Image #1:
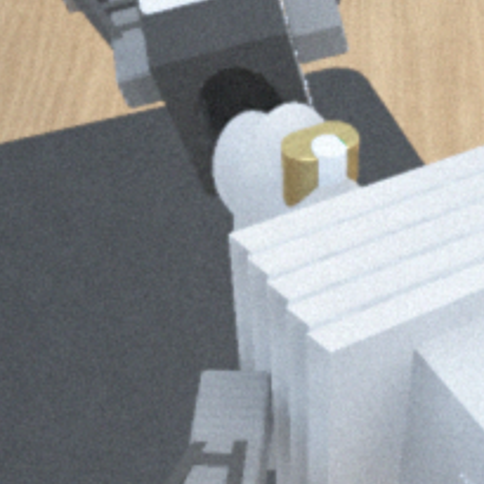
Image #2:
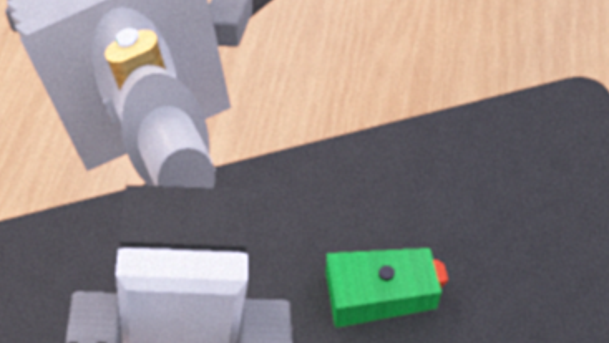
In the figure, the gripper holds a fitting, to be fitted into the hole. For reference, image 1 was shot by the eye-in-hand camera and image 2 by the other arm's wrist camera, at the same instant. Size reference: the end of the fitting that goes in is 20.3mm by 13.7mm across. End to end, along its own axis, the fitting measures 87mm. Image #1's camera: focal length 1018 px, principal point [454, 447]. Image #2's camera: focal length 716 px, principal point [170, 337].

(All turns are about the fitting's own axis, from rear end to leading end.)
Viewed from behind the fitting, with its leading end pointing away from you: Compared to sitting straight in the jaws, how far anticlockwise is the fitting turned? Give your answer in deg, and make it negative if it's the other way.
-5.2
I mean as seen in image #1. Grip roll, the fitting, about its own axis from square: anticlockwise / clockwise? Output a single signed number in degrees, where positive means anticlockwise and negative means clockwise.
-5.2
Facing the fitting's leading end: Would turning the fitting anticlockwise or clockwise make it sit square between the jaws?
Clockwise
